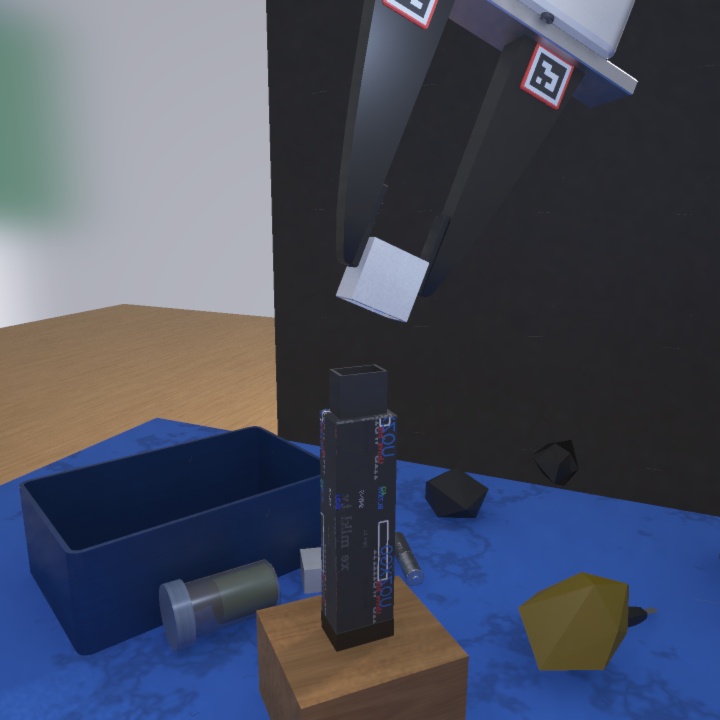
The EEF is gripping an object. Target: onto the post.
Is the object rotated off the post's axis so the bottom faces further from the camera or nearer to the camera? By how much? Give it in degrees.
13.2° nearer

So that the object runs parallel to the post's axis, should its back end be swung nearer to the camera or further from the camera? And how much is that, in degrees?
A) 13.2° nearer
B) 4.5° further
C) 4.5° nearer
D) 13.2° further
A

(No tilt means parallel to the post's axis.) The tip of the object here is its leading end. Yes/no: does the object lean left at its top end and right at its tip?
no

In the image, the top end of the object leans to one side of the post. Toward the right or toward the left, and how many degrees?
Toward the right, 20.6°

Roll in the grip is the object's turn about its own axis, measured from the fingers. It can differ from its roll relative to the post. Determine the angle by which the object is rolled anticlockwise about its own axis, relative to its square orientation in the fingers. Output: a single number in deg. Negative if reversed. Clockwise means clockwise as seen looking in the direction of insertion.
4.0

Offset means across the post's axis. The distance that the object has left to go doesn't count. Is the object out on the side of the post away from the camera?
No

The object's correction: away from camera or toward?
Away from the camera.

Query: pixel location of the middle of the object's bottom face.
(370,309)

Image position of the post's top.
(358,370)

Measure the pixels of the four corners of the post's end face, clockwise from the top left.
(329,369), (375,364), (387,371), (340,376)

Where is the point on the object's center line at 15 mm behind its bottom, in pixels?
(385,269)

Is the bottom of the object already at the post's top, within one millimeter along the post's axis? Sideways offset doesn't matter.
no

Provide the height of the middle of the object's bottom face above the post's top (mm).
23

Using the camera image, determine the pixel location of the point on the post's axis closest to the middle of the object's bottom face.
(358,307)

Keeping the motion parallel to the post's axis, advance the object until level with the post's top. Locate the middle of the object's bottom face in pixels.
(370,372)
